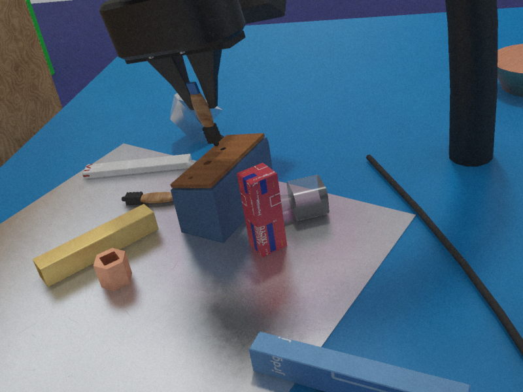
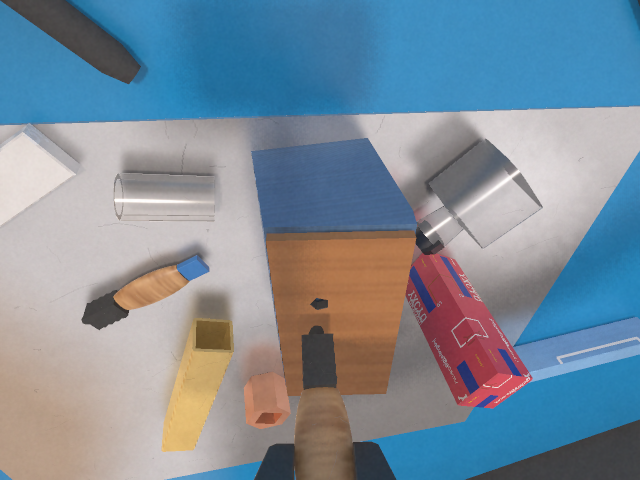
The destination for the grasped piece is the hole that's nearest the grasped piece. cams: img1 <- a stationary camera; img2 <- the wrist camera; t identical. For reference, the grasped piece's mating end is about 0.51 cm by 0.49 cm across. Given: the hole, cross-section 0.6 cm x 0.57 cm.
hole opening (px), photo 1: (223, 148)
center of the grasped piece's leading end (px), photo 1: (217, 145)
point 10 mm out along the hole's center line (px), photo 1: (219, 139)
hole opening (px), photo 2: (319, 304)
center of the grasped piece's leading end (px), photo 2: (316, 327)
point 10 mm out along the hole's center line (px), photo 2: (320, 329)
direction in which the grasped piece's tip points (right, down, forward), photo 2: [-0.06, -0.74, 0.67]
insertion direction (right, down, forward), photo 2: [-0.02, -0.67, 0.75]
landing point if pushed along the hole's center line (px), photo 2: (316, 313)
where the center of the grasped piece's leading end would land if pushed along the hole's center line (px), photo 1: (219, 151)

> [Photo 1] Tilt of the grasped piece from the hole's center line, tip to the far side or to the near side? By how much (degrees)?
far side, 5.8 deg

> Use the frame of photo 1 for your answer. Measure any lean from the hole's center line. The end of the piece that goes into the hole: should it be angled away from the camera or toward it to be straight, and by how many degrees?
Toward the camera, 5.8°

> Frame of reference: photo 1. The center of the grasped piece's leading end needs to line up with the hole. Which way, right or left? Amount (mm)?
right, 4.0 mm

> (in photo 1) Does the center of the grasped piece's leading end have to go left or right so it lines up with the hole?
right

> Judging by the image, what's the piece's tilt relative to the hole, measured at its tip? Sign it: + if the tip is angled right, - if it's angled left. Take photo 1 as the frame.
2.2°

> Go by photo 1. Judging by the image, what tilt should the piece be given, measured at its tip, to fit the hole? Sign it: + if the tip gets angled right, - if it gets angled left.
-2.2°

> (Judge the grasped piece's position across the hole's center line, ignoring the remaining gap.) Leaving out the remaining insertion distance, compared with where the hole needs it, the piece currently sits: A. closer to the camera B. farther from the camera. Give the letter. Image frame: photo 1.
A

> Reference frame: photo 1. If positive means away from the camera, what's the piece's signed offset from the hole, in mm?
-2.7 mm
